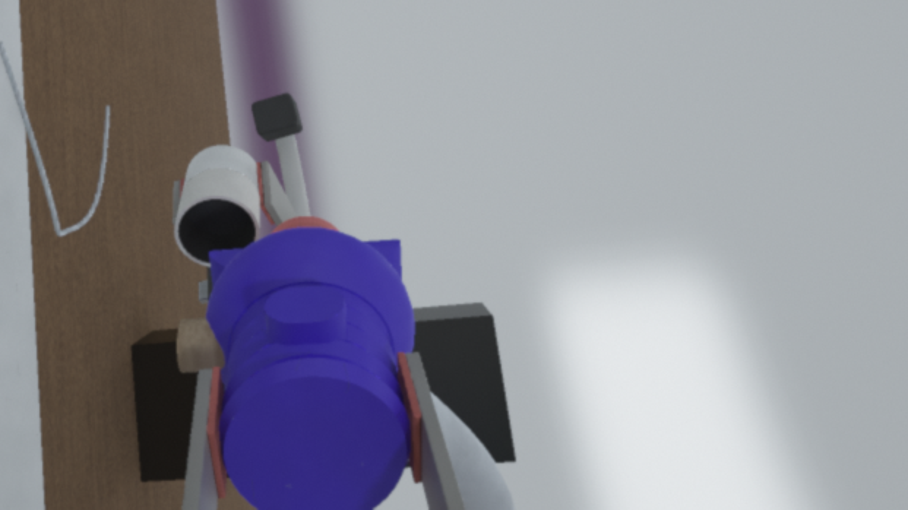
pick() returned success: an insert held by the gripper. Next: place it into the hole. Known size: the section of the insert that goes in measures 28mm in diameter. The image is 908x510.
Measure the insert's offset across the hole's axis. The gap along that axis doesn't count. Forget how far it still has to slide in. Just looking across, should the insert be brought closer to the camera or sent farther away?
farther away

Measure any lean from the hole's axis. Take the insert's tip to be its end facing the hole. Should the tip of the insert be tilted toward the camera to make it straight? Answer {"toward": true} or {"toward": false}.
{"toward": true}

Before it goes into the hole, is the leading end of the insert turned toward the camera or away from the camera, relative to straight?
away

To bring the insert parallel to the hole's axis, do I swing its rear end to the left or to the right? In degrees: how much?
Right, 2.5 degrees

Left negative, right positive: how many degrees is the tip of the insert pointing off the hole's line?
2.5°

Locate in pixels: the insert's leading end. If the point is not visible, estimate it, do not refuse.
[305, 248]

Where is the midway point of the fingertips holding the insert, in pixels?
[311, 390]

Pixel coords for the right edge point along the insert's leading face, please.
[341, 249]

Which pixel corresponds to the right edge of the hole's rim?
[255, 232]

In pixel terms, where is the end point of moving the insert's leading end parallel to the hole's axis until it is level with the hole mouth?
[303, 226]
